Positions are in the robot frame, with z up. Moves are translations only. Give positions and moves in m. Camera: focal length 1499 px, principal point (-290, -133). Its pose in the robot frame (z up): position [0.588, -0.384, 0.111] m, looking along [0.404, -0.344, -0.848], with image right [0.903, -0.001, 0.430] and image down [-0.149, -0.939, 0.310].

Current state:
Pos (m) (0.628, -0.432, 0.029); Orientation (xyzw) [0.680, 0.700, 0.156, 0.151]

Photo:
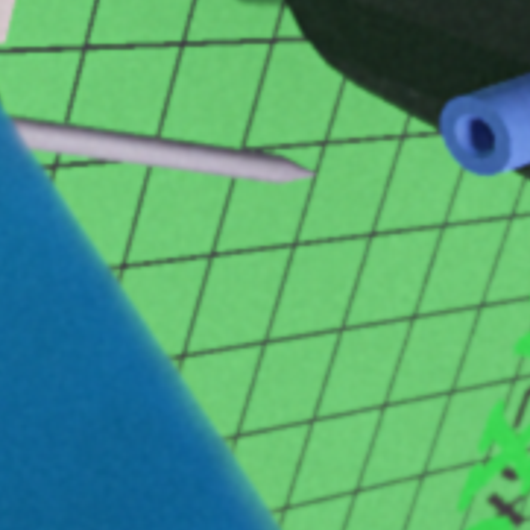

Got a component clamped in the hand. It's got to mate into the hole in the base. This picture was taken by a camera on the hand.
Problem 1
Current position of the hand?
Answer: (0.628, -0.432, 0.029)
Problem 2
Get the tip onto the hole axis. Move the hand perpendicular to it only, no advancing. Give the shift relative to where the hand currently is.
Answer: (0.000, 0.000, 0.002)
